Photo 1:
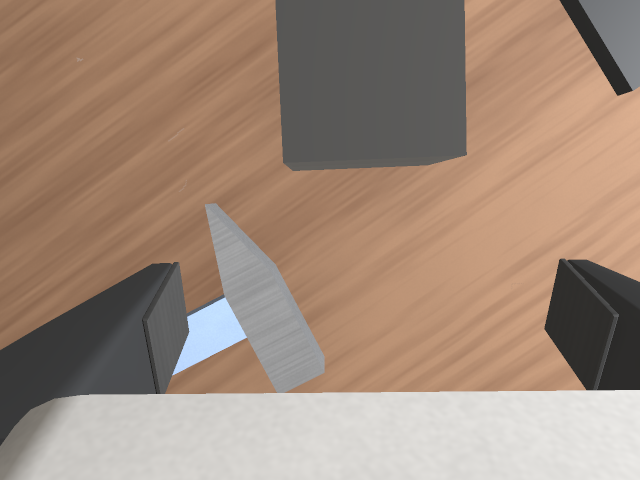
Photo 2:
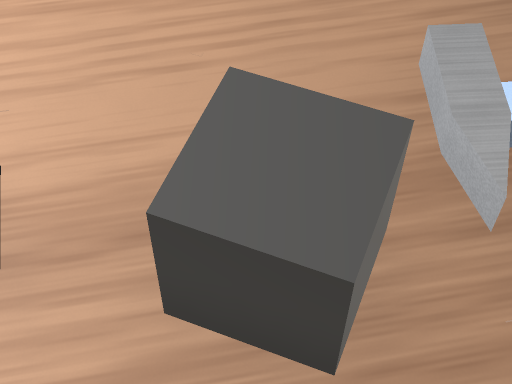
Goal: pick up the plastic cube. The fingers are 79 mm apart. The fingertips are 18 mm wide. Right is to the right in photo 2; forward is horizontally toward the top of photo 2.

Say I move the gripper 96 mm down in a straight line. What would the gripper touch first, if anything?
Nothing
